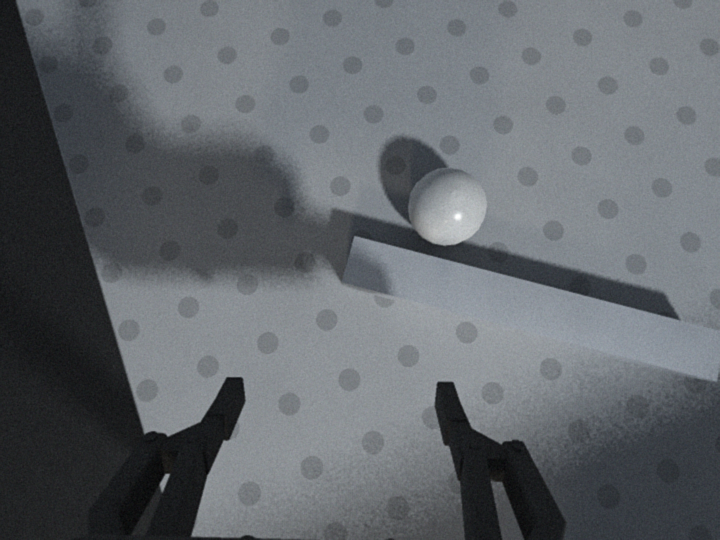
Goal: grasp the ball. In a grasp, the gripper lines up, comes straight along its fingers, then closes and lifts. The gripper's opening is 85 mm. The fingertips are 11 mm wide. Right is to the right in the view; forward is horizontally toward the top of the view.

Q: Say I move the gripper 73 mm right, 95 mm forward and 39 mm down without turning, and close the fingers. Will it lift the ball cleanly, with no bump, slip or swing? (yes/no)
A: yes
